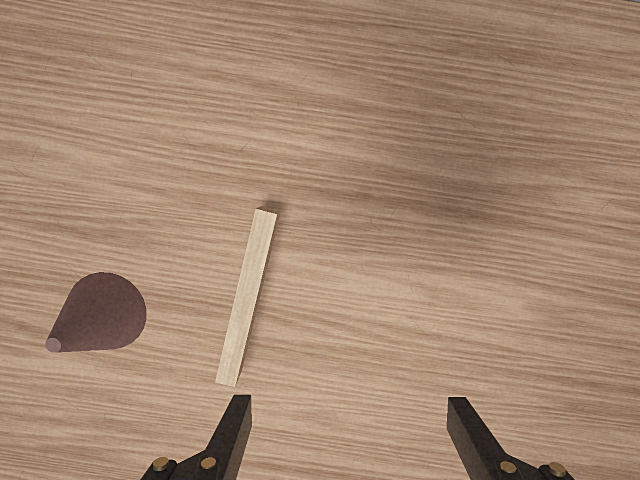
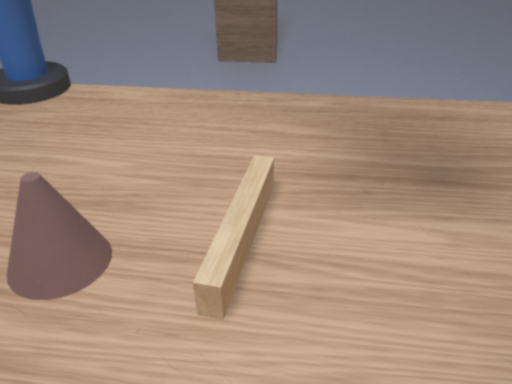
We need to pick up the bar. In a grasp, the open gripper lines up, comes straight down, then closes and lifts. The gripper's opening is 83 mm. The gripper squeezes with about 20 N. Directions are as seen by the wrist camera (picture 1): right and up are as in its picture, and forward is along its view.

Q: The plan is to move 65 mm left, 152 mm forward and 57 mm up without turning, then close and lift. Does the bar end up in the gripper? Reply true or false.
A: true

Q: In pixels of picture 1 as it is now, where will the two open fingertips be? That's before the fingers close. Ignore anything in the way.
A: [200, 260] and [305, 260]

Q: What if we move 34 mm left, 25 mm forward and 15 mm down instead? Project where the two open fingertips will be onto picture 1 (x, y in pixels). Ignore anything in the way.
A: [190, 420] and [361, 422]

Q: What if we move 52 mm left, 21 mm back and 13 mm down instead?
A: [104, 467] and [324, 470]
